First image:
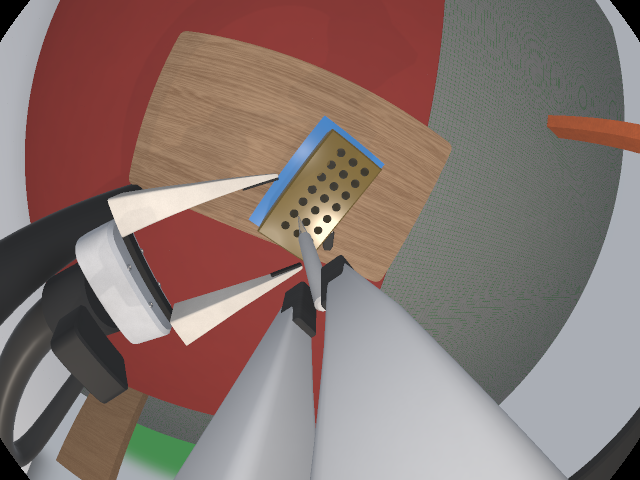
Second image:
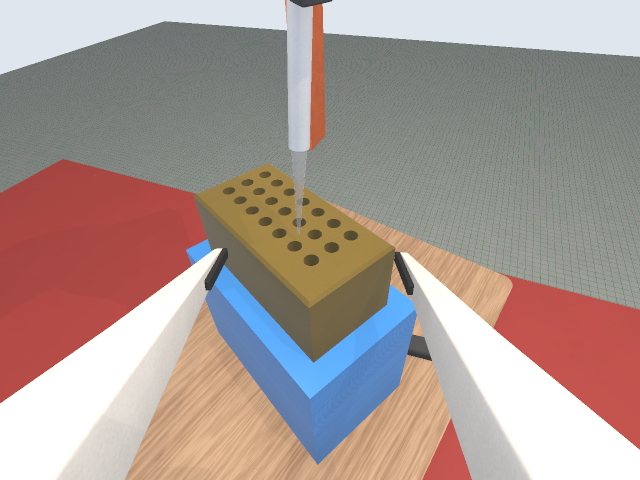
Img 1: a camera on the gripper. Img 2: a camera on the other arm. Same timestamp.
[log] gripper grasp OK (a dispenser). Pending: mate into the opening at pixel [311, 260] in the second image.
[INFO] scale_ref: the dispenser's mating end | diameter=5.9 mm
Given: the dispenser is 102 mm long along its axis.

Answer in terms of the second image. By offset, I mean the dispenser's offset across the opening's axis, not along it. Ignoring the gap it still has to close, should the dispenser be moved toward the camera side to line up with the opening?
Yes
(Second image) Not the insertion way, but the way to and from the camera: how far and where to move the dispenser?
12.5 mm closer to the camera
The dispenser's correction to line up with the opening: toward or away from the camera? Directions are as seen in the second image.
Toward
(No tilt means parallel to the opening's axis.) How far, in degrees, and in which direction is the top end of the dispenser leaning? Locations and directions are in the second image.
5° to the right
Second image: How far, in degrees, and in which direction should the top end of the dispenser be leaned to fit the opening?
5° to the left
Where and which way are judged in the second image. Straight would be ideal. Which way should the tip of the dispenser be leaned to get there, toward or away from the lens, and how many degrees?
Away from the lens, 5°
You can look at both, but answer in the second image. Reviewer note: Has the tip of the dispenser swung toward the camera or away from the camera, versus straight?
The tip has swung 5° toward the camera.
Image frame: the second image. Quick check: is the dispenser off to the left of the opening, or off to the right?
It's off to the left.
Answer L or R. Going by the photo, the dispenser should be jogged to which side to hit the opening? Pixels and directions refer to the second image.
R
